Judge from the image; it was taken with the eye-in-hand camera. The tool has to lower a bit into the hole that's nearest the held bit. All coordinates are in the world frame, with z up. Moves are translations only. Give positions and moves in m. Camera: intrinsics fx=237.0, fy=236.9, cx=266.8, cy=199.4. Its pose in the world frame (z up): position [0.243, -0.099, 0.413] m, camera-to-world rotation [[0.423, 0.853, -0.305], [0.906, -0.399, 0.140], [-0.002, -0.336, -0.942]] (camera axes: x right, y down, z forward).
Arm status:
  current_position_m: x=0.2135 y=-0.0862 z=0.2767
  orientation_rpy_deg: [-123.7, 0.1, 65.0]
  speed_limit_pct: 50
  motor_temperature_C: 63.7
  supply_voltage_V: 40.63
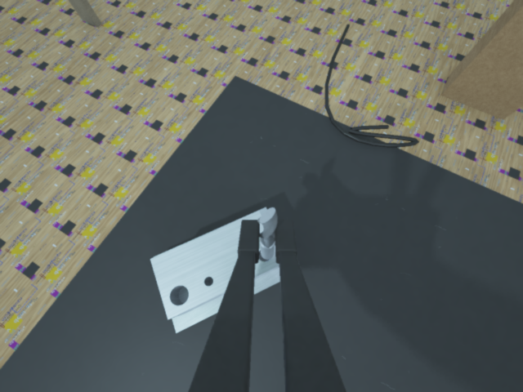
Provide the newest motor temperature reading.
63.7 C
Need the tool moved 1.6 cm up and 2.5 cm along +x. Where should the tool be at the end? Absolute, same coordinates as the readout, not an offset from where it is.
x=0.2385 y=-0.0862 z=0.2927
